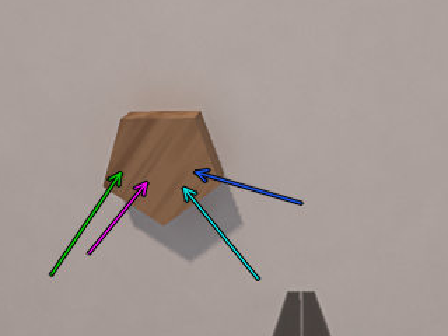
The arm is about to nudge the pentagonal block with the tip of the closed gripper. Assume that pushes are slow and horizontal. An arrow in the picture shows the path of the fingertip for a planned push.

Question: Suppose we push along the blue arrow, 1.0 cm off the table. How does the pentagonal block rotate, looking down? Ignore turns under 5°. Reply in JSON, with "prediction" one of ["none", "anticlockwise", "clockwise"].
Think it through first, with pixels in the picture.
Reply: The push goes from [301, 203] to [196, 172].
In the picture, it goes mostly left.
The center of mass is at [164, 162].
The push's line passes through the center of mass.
Pushing left, through the center of mass, slides it with almost no turn.
Answer: {"prediction": "none"}
